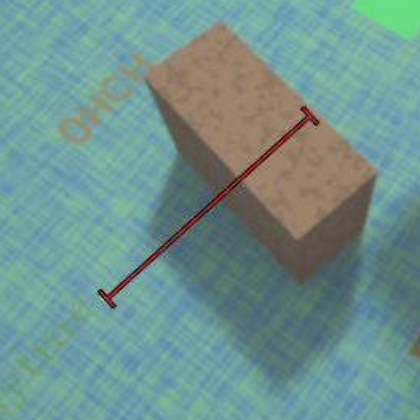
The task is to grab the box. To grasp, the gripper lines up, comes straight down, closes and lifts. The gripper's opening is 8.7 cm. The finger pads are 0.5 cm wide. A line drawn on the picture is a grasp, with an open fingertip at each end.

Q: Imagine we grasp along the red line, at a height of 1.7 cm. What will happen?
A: It's held firmly, and lifts cleanly.
